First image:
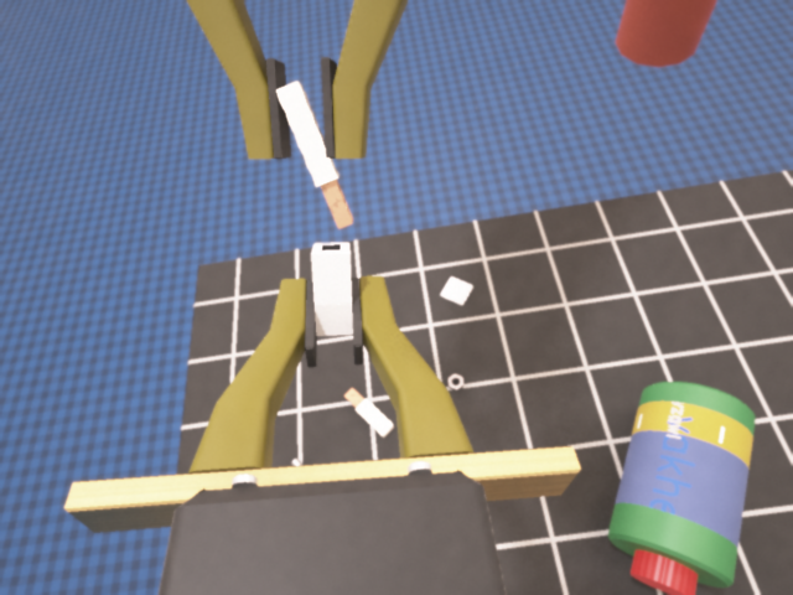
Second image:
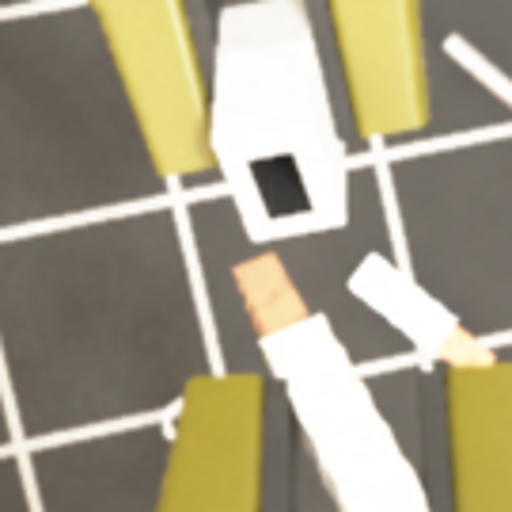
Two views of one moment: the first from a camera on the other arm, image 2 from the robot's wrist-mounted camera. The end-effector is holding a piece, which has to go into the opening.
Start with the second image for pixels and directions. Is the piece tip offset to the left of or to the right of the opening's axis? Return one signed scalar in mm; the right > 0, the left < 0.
-1.7
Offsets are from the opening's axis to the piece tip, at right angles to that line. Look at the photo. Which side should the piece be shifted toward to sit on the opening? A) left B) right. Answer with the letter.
B
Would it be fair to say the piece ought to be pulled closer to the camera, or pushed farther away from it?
pulled
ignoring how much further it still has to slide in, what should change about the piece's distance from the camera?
make it closer
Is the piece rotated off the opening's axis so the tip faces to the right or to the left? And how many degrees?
19 degrees left
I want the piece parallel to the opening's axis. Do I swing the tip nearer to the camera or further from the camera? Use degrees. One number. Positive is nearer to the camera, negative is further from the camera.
+7
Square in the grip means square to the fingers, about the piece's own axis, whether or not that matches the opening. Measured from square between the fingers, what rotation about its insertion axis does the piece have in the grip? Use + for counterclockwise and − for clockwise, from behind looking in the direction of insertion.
10°
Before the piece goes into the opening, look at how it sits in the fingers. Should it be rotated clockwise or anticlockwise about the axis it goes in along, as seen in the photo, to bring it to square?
It should be rotated clockwise.
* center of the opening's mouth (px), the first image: [331, 247]
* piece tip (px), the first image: [346, 224]
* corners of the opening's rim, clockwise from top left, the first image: [322, 244], [340, 244], [340, 250], [321, 250]
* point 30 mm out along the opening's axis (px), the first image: [325, 134]
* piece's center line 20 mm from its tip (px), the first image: [318, 158]
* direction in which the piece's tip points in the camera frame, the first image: [0.35, 0.88, 0.32]
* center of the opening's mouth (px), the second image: [280, 186]
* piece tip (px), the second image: [262, 286]
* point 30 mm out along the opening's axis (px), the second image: [276, 401]
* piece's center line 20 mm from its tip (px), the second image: [326, 405]
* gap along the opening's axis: 5.2 mm
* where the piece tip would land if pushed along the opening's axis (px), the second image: [263, 253]
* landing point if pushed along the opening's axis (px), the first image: [346, 241]
